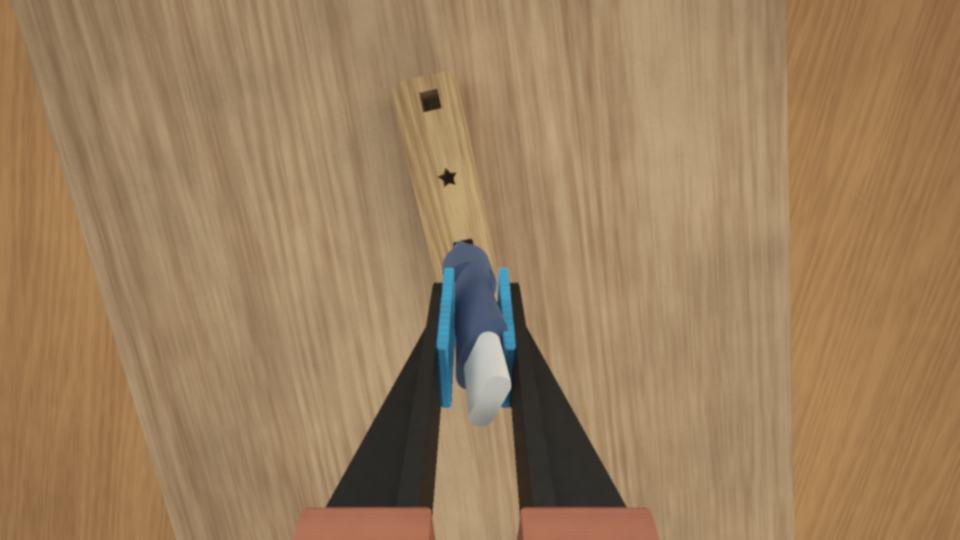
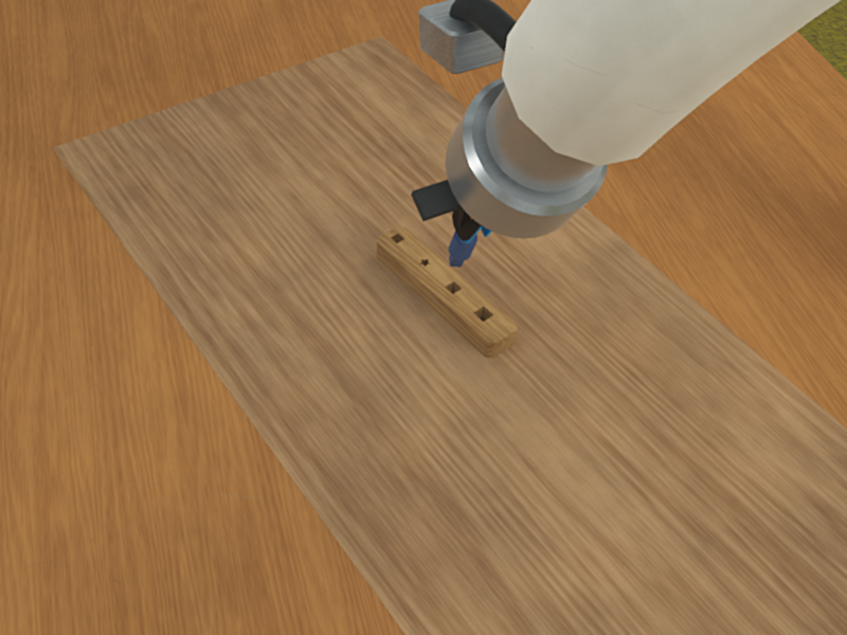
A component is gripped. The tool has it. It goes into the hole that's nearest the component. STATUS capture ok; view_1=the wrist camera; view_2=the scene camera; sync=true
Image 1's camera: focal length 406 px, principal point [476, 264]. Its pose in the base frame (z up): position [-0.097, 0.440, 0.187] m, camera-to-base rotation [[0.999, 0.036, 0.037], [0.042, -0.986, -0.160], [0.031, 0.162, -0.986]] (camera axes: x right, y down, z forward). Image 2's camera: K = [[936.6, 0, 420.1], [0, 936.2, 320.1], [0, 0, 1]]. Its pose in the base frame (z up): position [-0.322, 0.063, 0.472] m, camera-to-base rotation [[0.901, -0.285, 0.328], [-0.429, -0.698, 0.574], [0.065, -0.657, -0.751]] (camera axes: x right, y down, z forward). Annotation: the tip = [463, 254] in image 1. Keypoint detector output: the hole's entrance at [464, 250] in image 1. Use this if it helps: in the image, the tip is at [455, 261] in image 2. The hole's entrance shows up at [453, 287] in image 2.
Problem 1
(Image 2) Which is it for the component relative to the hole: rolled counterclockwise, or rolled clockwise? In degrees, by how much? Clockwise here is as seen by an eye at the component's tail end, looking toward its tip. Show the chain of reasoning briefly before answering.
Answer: Across its tip, its midline runs from [449, 261] to [461, 262]
Matched to the hole, that would run from [450, 264] to [459, 259]
So it's rolled about 36° clockwise
So: 36° clockwise
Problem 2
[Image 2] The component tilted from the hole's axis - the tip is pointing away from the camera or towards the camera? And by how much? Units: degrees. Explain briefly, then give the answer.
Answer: Tip at [455, 261]
20 mm back along its center line: [462, 243]
If it were straight, that would be at [458, 239]
The difference has a component of 3.1 px towards the camera
At about 1.12 px/mm, that's 3.1 / 1.12 = 2.8 mm
Its tail end leans asin(2.8 / 20) = 8° that way, so its tip points away from the camera
So: 8° away
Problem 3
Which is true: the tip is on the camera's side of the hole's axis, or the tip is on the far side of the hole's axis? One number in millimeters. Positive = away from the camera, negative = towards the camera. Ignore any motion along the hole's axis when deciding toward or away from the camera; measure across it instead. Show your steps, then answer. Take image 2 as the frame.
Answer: Tip at [455, 261], hole at [453, 287]
Gap along the axis ≈ 22.5 mm
Pushed straight in, it lands at [451, 286]
Its miss has a component of 1.3 px away from the camera
Scale that way ≈ 1.11 px/mm
Offset = 1.3 / 1.11 = 1.2 mm
So: 1.2
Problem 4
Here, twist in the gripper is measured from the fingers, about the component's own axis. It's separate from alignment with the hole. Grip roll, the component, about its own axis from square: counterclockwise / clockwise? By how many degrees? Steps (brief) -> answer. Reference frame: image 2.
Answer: Across its tip, its midline runs from [449, 261] to [461, 262]
Square in the fingers, that would run from [449, 263] to [460, 260]
So it's rolled about 24° clockwise
So: 24° clockwise
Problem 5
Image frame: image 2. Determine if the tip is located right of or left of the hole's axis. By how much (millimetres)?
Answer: 1.2 mm left
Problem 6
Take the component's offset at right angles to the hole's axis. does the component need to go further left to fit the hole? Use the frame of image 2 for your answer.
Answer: no
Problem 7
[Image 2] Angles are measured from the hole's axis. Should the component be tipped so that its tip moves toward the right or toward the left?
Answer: Its tip should move toward the right.
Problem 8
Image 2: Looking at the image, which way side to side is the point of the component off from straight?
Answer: Left
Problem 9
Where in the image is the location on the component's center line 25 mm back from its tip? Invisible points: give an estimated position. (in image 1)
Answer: [469, 284]
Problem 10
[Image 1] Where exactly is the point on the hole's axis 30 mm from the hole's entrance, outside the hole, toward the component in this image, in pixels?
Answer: [464, 262]
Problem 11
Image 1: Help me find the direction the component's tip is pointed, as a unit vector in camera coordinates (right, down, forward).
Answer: [-0.09, -0.36, 0.93]
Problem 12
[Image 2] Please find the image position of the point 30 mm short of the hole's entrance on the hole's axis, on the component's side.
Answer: [457, 255]
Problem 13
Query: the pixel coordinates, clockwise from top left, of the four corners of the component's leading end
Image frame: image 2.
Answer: [448, 256], [460, 257], [461, 267], [449, 266]
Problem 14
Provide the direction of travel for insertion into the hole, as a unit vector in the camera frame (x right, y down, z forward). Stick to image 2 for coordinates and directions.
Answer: [-0.07, 0.66, 0.75]
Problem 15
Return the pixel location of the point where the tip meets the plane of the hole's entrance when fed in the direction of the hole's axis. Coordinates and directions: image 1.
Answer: [463, 246]
